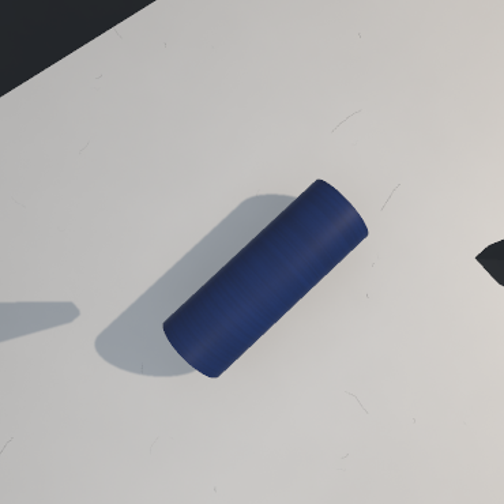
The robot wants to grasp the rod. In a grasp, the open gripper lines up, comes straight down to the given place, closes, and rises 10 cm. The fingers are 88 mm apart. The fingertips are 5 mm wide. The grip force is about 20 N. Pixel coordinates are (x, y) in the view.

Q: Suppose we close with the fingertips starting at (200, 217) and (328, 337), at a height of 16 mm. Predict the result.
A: It's held firmly, and lifts cleanly.
